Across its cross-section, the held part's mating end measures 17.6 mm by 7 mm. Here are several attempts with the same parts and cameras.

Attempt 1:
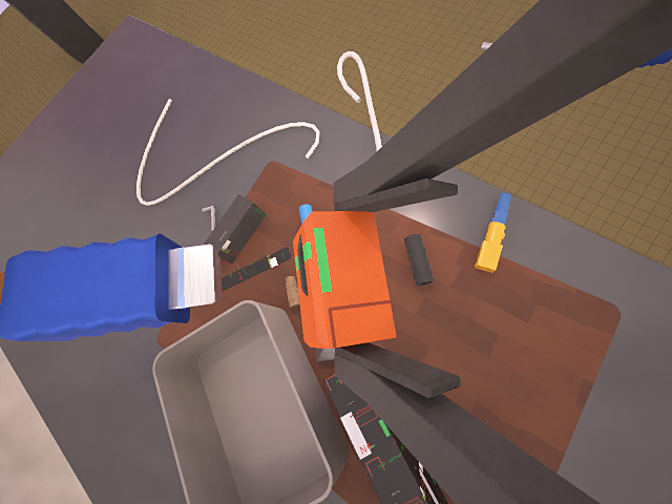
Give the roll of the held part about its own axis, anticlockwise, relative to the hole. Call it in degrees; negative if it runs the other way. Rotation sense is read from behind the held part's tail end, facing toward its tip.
2

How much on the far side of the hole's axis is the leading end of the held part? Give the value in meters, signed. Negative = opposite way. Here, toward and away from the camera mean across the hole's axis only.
0.0057
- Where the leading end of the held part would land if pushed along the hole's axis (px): (298, 268)
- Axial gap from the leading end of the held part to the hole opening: 0.0242 m

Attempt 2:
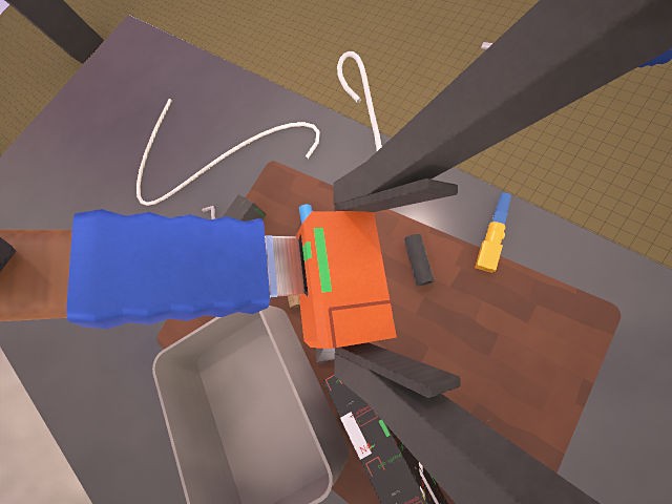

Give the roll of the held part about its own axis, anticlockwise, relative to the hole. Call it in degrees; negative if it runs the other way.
0

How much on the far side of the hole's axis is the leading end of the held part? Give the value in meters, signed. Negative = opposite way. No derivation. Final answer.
0.0001
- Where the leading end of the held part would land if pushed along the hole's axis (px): (301, 266)
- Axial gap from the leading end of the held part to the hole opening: 0.0014 m

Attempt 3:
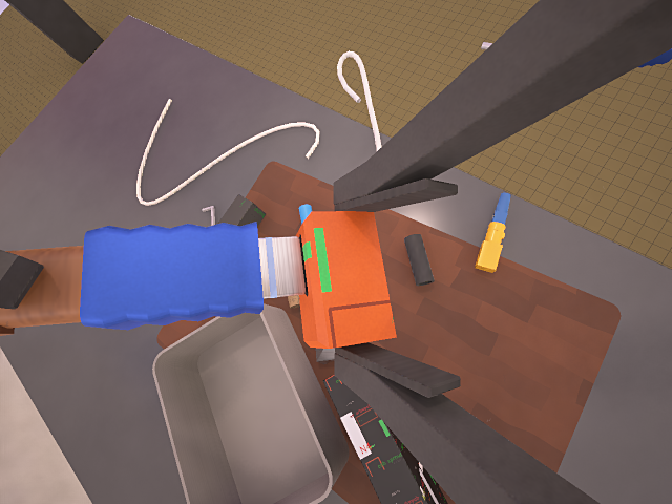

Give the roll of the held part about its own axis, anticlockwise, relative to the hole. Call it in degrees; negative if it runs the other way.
0

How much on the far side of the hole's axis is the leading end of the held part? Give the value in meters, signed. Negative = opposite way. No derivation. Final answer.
0.0000
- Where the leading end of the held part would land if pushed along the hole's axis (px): (301, 266)
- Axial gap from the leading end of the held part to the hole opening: 0.0004 m

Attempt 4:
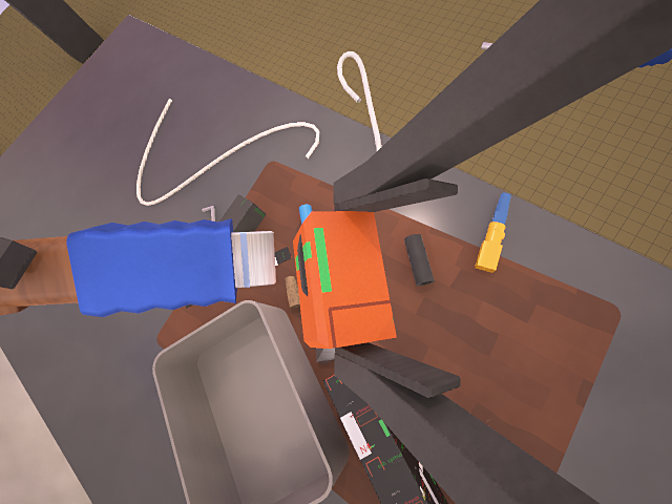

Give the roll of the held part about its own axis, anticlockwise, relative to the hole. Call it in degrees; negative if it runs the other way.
-27

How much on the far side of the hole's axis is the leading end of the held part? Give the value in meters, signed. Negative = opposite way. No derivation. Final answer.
0.0102
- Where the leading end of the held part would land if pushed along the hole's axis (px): (294, 254)
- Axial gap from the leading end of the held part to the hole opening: 0.0069 m

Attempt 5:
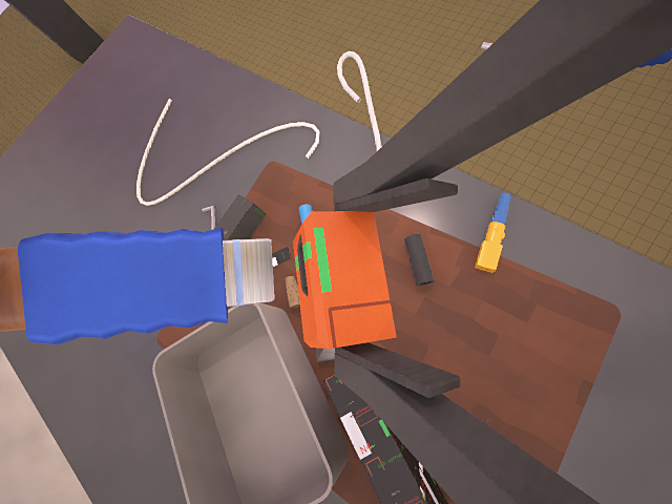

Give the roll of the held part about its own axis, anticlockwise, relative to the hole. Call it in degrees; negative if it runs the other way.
-18

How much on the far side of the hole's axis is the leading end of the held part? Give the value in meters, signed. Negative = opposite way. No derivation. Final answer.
-0.0028
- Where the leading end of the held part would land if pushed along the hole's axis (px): (303, 266)
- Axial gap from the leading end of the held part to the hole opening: 0.0094 m

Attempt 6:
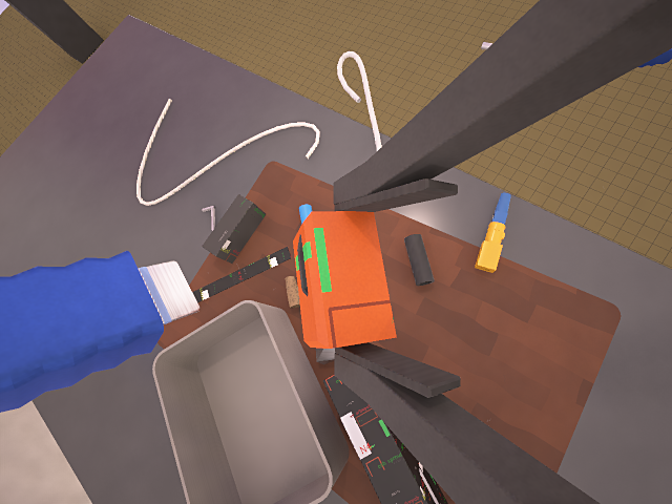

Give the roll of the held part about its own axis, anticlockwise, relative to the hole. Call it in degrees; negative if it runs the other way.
13

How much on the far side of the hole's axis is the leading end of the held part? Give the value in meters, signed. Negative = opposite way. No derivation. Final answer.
0.0103
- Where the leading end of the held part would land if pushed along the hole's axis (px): (296, 279)
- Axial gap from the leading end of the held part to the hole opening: 0.0338 m

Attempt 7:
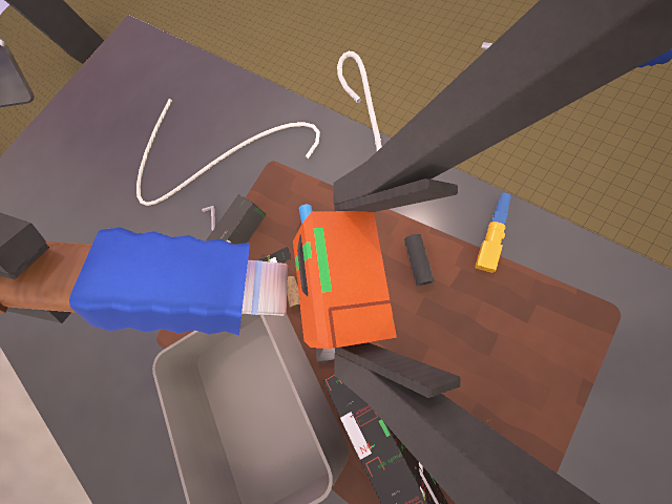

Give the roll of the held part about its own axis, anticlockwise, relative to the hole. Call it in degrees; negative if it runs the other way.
15

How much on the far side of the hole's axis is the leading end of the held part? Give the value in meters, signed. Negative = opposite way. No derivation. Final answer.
0.0066
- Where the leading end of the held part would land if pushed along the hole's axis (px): (299, 290)
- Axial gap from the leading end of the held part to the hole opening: 0.0045 m

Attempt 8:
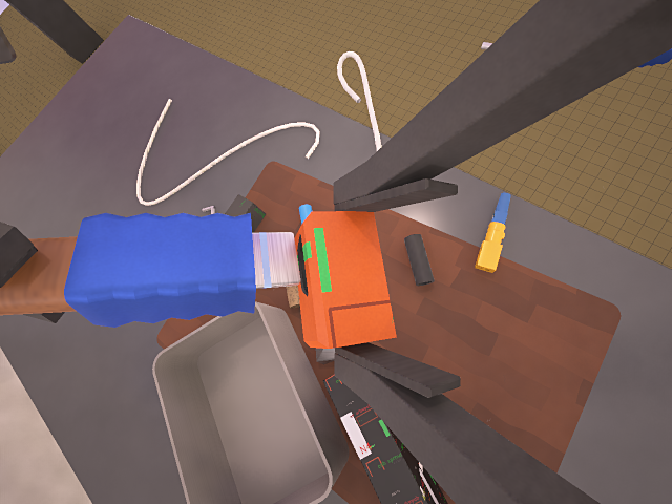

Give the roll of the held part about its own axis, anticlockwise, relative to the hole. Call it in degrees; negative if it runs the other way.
16

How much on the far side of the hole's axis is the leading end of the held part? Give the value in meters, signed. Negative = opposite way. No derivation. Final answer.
-0.0008
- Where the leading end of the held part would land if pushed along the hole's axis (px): (302, 261)
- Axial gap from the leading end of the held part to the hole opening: 0.0020 m
